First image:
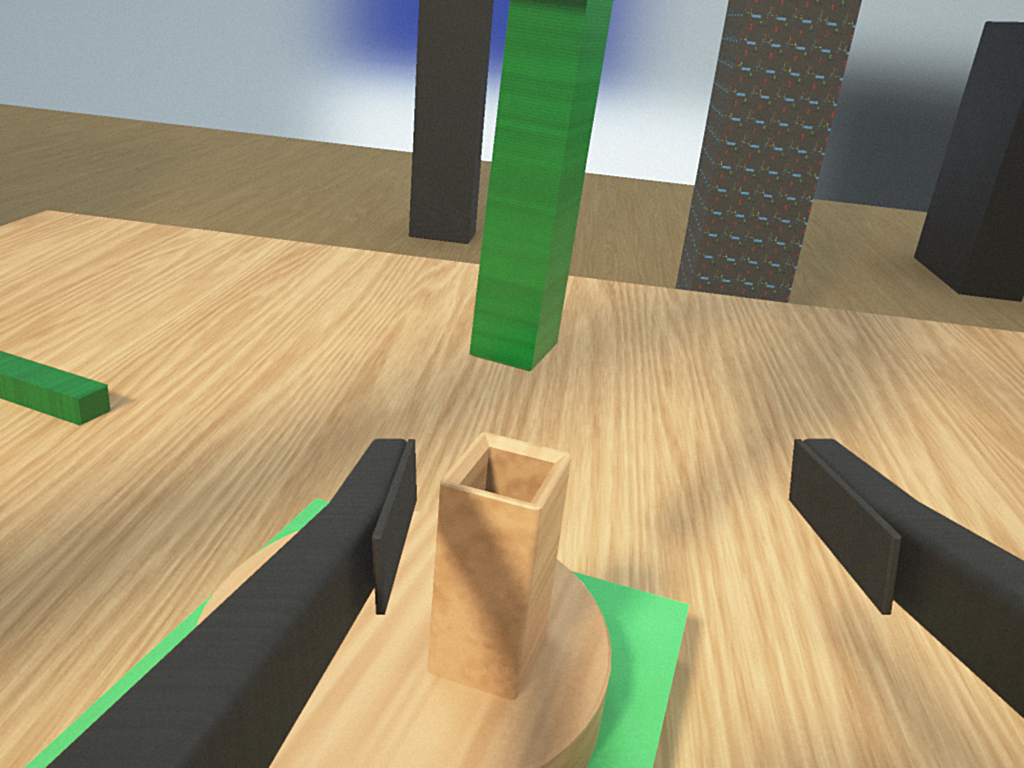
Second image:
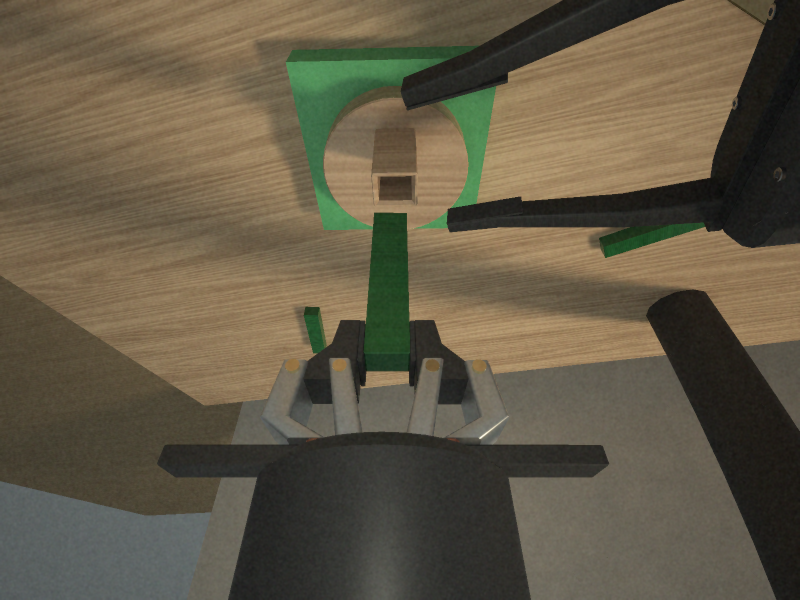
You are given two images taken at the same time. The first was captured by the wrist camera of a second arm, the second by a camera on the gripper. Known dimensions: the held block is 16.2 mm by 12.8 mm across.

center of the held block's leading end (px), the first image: (514, 350)
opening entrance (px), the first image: (508, 466)
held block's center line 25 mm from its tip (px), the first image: (531, 227)
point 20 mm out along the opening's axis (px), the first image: (518, 379)
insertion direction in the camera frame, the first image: [-0.09, 0.91, 0.41]
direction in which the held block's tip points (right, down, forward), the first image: [-0.13, 0.90, 0.42]
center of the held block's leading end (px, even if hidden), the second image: (390, 222)
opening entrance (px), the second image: (394, 190)
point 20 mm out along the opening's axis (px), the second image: (394, 213)
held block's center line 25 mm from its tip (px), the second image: (389, 255)
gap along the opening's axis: 25 mm
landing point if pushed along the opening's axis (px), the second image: (391, 193)
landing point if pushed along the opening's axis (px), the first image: (502, 460)
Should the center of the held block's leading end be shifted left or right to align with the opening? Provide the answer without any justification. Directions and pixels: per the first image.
right
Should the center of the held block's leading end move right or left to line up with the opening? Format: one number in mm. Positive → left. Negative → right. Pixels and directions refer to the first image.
-1
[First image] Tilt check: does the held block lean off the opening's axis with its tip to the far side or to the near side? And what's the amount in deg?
1° to the far side
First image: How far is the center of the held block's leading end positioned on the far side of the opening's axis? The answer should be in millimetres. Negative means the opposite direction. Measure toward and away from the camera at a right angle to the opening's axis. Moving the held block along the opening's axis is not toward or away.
+3
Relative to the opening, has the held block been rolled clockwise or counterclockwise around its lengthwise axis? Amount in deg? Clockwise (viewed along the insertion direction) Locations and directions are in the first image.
2° clockwise
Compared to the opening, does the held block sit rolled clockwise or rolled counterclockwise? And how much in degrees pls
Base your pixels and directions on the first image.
2° clockwise
